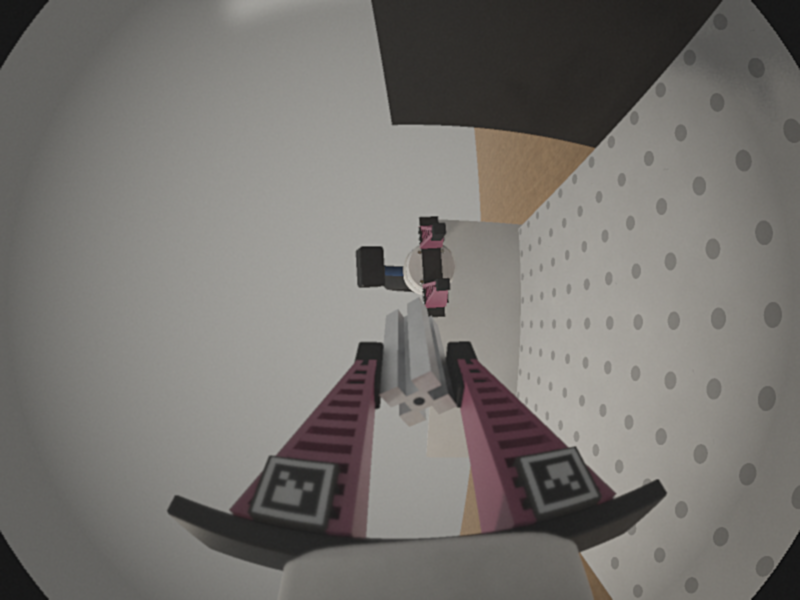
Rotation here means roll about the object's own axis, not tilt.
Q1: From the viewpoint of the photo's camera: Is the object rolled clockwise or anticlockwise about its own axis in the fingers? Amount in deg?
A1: anticlockwise, 32 degrees
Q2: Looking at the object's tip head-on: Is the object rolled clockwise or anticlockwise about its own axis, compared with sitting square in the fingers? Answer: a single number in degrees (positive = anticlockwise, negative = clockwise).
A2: -32
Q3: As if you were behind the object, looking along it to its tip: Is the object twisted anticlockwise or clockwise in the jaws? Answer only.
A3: anticlockwise
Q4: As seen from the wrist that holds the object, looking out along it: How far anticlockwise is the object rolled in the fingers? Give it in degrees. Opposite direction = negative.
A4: +32
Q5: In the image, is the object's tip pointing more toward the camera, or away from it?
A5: away
